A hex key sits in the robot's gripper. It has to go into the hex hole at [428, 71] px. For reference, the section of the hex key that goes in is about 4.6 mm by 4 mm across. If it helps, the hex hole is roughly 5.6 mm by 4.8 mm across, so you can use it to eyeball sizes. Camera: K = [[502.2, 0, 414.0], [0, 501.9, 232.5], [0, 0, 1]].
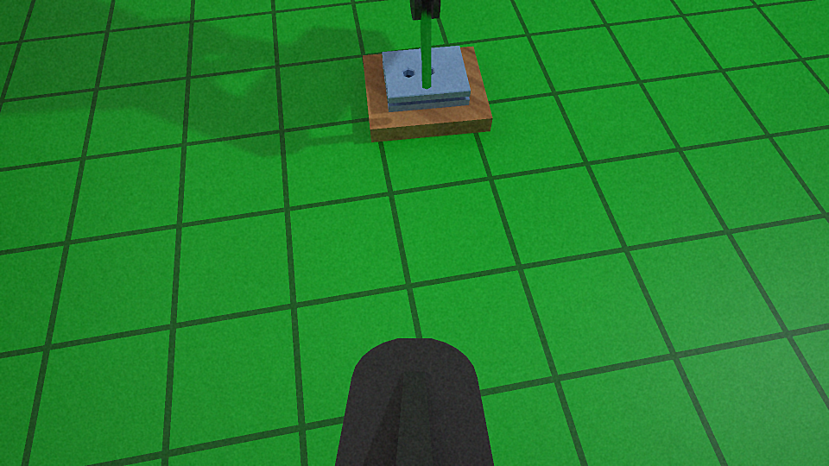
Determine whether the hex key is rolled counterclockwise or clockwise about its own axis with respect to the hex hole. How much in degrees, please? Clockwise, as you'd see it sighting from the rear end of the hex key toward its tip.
Hard to tell from this view: somewhere between 25° clockwise and 9° counterclockwise. A closer look or another angle would help.
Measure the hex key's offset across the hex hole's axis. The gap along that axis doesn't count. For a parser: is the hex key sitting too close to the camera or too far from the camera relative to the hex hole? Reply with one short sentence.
It is too close to the camera.
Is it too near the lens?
Yes
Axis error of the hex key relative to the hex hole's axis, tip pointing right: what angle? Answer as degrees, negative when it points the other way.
2
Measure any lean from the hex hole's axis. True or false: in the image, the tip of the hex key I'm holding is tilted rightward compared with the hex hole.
True
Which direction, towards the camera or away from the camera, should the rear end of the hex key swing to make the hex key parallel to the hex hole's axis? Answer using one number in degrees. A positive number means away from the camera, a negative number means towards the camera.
0
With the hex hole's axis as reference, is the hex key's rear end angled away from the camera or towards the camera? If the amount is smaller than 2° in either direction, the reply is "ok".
ok
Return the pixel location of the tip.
[426, 86]
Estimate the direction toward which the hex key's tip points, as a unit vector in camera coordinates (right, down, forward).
[0.03, 0.51, 0.86]
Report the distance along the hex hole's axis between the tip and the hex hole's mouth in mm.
9.4 mm
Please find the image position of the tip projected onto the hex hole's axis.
[429, 54]
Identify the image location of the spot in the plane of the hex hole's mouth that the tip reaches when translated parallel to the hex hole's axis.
[426, 102]
